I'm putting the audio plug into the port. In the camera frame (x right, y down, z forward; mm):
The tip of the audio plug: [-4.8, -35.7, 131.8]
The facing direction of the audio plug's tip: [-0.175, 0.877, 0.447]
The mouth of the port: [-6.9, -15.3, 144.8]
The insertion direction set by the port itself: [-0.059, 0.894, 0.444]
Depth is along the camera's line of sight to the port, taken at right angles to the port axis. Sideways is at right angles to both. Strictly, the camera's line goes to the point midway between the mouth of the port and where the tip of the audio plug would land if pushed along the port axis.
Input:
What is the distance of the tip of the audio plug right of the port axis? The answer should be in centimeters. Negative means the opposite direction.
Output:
0.06
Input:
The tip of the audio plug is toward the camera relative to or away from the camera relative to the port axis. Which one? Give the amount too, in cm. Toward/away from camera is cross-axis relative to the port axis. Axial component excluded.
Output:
0.26 cm toward
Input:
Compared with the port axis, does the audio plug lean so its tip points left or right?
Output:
left
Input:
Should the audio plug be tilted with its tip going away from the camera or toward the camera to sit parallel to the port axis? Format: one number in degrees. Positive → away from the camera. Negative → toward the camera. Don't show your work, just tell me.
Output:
-1
